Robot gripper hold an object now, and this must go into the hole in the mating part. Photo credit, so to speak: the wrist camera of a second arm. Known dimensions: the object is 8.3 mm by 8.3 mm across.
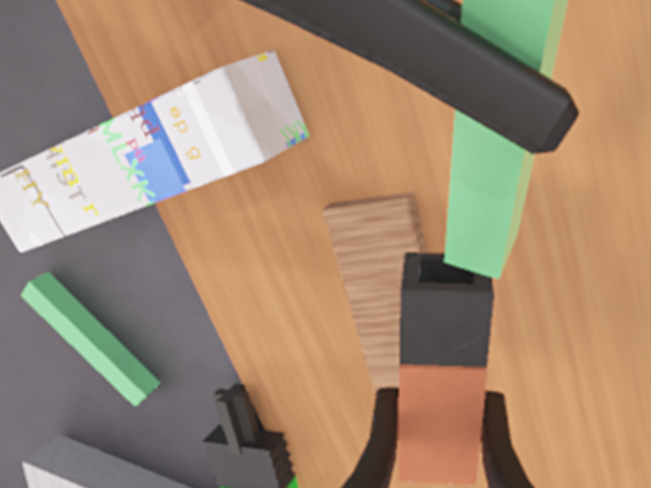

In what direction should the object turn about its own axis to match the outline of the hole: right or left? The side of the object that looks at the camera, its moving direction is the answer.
right

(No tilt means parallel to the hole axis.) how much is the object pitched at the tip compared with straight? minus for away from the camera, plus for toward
-30°

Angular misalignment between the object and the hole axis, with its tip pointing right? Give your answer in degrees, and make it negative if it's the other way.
-1

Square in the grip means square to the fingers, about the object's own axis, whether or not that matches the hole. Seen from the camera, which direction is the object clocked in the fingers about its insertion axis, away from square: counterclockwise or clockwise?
clockwise

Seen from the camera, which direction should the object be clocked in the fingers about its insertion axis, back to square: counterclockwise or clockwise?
counterclockwise

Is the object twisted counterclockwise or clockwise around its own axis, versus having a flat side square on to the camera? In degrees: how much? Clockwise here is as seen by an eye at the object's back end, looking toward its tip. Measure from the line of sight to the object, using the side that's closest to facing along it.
12° clockwise

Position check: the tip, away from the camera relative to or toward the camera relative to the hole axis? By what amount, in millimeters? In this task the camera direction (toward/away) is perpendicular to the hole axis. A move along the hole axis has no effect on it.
12.4 mm toward

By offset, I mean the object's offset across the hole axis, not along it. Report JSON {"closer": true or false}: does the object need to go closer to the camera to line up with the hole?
{"closer": false}

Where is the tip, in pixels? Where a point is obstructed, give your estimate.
(481, 248)

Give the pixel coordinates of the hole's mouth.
(447, 271)

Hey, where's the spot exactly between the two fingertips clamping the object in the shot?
(550, 107)

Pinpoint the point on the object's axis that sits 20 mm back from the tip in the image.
(495, 150)

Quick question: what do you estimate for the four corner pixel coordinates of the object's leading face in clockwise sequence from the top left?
(463, 219), (517, 235), (498, 280), (444, 262)

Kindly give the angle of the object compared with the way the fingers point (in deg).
65

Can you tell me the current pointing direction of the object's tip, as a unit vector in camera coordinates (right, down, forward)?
[0.03, 0.40, 0.92]

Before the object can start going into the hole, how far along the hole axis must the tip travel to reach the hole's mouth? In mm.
9.7 mm

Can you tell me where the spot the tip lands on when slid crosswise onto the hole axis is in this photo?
(450, 215)

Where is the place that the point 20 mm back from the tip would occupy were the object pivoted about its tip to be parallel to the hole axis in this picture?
(492, 104)

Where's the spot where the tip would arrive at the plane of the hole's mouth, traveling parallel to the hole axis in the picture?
(476, 307)
